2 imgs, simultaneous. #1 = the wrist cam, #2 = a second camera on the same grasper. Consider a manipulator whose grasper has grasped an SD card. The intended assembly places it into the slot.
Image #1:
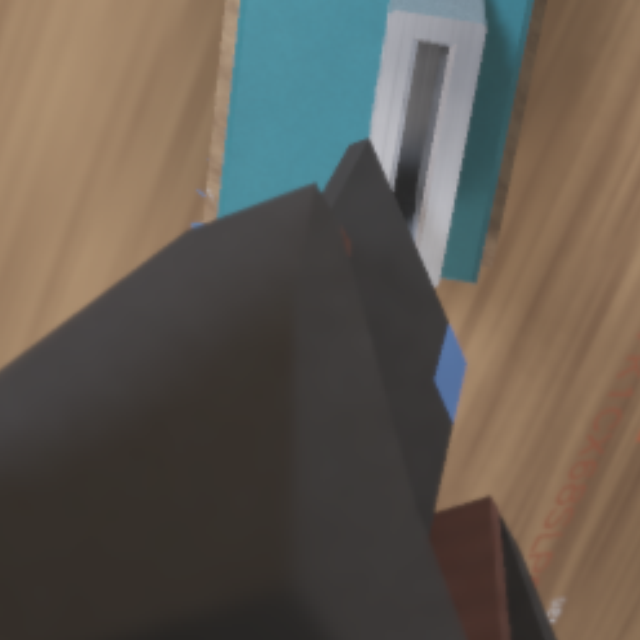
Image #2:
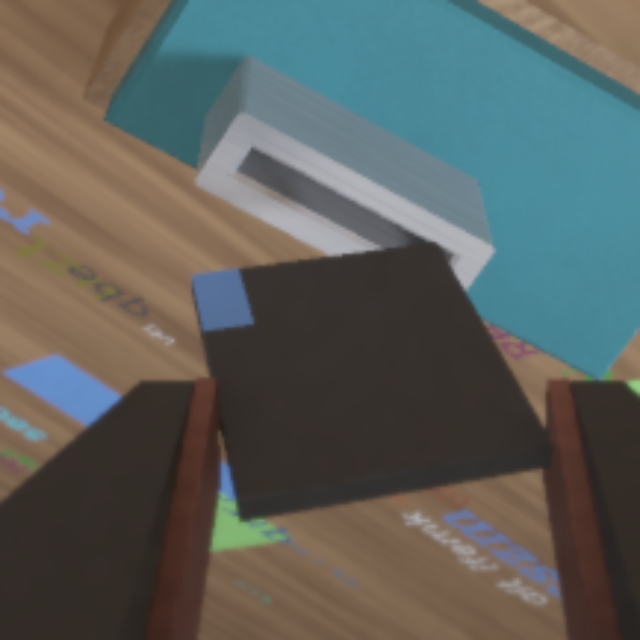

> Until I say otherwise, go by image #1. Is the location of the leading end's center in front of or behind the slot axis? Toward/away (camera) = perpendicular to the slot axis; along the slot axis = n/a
behind

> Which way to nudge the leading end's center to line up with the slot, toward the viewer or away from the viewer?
toward

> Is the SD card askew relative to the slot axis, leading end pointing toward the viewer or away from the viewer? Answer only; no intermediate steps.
away

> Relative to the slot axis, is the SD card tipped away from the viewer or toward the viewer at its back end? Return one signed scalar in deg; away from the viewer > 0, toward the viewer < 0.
-8

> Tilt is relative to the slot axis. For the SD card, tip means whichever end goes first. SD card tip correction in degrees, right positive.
-8

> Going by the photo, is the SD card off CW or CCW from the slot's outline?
It's off 32° CCW.

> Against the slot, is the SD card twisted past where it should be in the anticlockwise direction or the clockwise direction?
anticlockwise
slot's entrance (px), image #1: [415, 155]
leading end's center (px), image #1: [408, 253]
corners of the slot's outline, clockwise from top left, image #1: [418, 43], [449, 48], [412, 258], [383, 253]
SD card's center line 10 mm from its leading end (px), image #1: [389, 307]
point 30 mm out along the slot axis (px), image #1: [405, 354]
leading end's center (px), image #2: [316, 266]
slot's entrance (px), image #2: [346, 216]
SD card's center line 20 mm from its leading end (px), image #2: [364, 388]
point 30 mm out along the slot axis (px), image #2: [356, 408]
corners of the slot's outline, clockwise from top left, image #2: [251, 149], [454, 258], [438, 280], [235, 173]
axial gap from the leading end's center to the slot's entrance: 12 mm
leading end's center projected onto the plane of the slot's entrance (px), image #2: [315, 202]
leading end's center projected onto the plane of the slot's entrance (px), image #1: [412, 185]
